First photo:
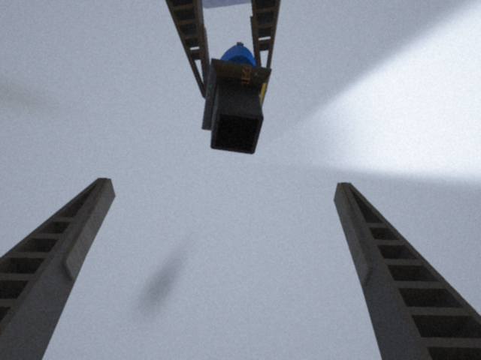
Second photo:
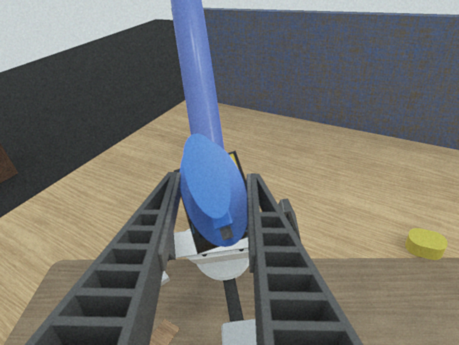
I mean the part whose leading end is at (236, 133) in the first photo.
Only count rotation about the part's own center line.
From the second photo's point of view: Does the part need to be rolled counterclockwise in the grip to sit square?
no

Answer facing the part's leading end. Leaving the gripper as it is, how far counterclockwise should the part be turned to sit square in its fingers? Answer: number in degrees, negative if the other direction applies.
+19

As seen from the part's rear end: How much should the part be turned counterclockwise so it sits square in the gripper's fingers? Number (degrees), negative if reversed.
-19

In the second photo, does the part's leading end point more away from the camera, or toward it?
away
